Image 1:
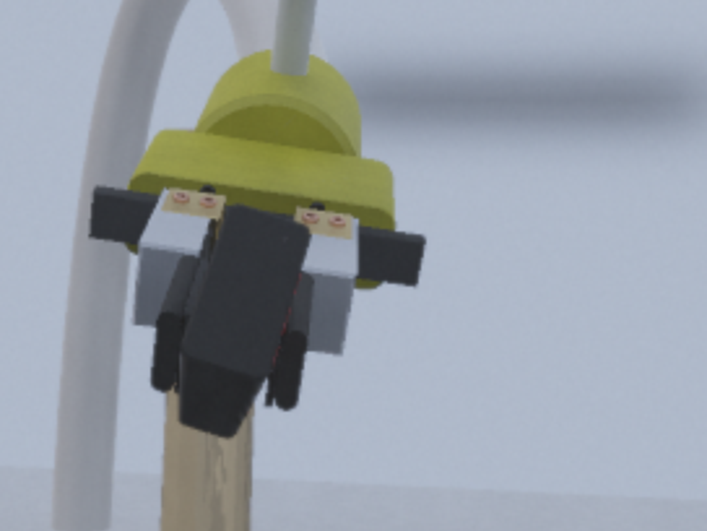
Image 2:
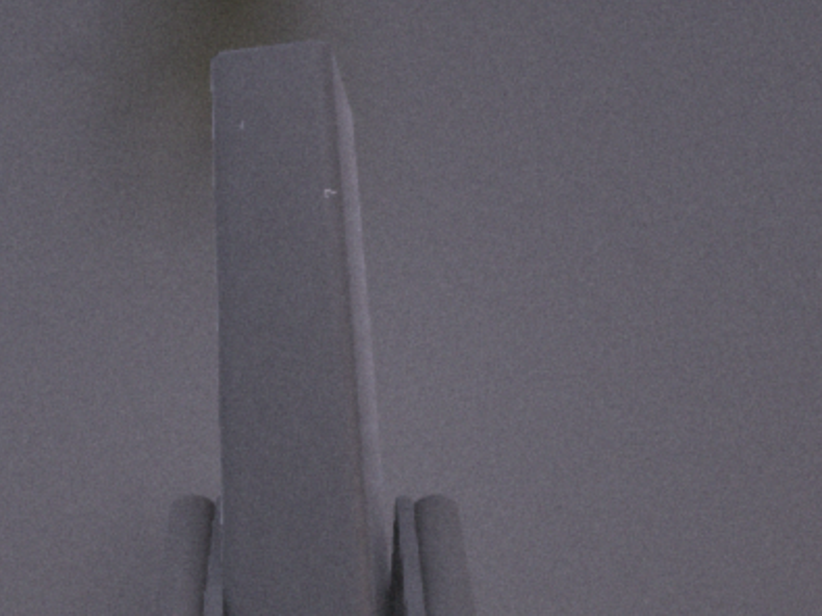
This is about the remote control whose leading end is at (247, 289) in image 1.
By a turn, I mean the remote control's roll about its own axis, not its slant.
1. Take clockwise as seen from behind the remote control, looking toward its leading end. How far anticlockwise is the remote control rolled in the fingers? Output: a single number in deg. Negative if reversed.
8.4
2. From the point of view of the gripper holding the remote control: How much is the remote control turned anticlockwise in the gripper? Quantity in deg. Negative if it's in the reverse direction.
8.4
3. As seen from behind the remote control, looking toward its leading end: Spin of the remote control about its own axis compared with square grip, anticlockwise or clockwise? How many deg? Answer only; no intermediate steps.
Anticlockwise, 8.4°
